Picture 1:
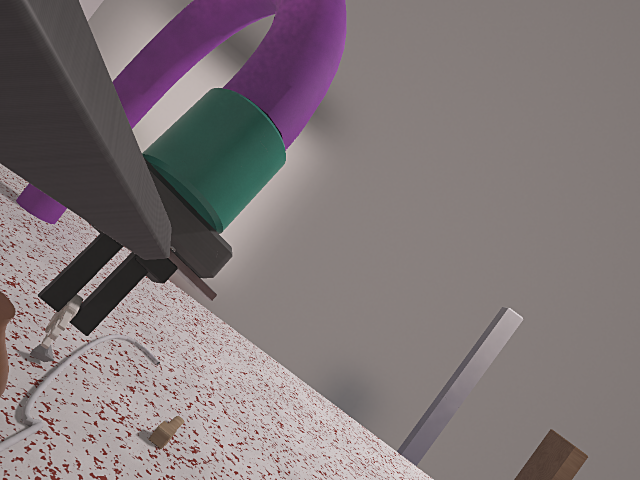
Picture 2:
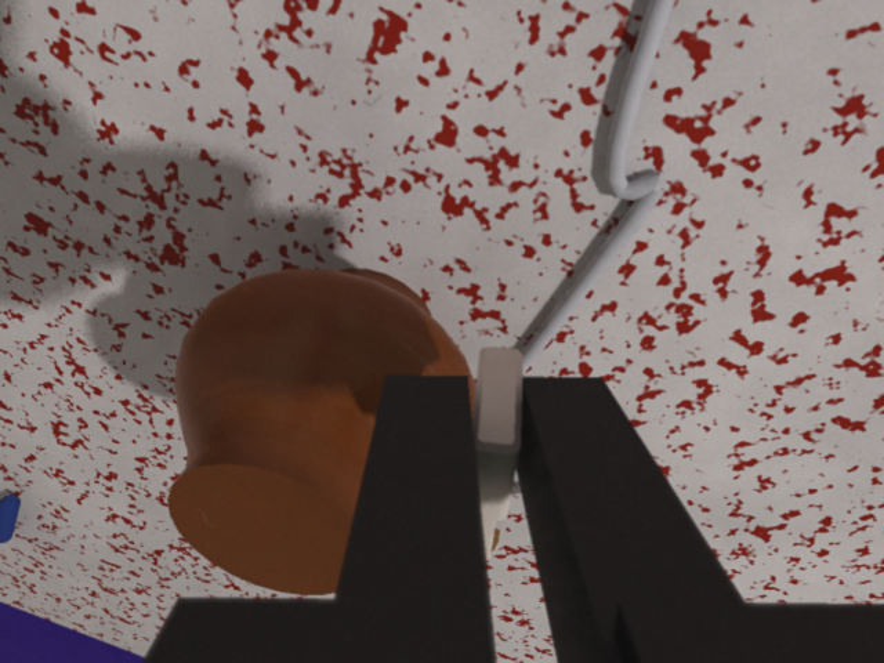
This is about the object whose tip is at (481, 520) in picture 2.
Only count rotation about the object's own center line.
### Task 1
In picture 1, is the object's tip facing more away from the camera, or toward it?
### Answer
toward
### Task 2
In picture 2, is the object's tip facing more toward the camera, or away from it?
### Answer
away
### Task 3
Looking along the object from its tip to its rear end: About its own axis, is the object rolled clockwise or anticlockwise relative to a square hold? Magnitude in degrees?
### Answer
6° anticlockwise
